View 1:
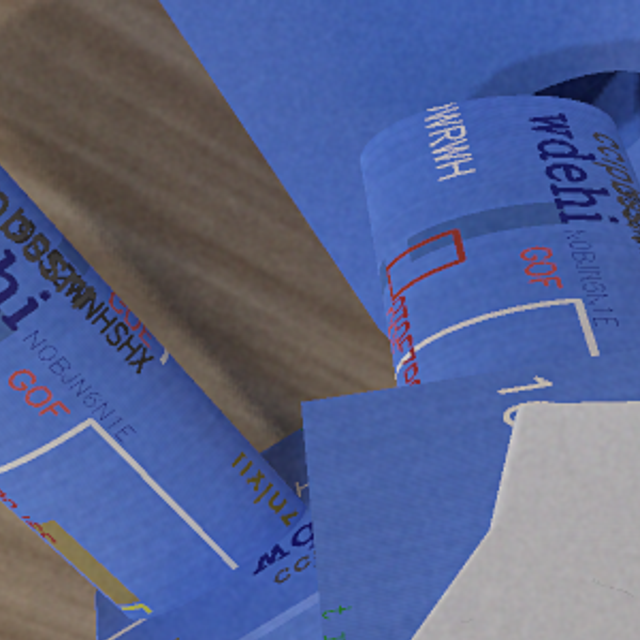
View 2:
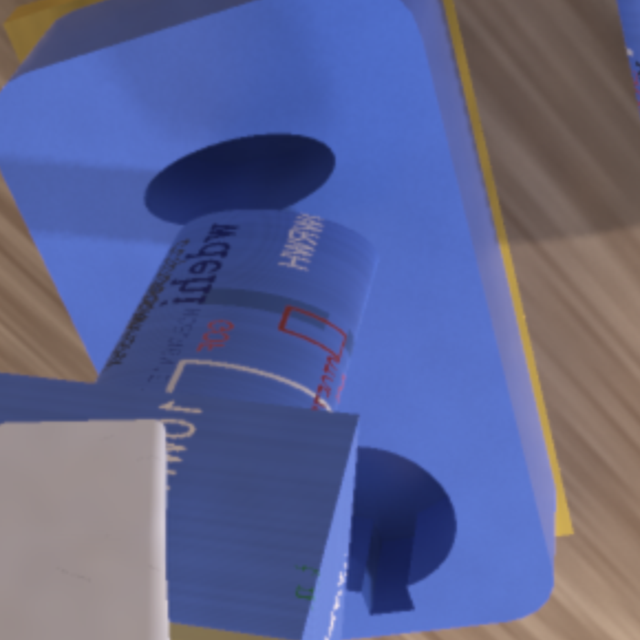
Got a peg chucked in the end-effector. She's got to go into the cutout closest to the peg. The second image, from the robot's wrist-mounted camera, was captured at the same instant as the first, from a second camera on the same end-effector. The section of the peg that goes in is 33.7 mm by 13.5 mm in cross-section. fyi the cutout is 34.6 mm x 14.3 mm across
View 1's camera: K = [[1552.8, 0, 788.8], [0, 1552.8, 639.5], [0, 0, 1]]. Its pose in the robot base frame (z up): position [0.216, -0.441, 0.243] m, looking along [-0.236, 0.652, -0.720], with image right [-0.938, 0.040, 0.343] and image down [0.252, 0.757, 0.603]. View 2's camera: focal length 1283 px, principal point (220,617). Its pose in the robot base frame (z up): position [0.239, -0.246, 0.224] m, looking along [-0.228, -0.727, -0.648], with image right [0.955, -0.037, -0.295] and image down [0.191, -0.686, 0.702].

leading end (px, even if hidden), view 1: (489,142)
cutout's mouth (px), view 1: (549,141)
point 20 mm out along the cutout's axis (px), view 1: (570,205)
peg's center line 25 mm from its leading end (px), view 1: (517,239)
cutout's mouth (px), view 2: (237,181)
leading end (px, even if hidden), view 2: (277,246)
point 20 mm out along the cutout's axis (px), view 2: (213,239)
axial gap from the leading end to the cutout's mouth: 10 mm
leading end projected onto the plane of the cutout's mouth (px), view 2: (287,216)
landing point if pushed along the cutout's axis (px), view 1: (481,110)
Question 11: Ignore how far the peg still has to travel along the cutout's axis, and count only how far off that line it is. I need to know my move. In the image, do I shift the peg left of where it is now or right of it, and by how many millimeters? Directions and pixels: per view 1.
Right of it, 8 mm
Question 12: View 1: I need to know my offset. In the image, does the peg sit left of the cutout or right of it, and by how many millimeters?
Left of it, 8 mm
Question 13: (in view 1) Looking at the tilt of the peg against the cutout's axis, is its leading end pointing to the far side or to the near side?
near side
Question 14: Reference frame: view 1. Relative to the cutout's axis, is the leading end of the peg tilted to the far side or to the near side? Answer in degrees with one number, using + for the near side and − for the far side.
4
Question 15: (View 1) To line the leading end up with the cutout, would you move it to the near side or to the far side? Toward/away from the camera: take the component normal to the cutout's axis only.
far side
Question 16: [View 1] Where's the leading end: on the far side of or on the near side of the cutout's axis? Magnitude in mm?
near side, 7 mm
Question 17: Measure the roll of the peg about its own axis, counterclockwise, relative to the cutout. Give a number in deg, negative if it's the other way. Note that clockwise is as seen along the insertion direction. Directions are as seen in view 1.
-19
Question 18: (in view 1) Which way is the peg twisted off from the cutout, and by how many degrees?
Clockwise, 19°
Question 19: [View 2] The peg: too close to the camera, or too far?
Too far
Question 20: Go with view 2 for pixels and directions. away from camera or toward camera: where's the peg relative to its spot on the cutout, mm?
away from camera, 2 mm
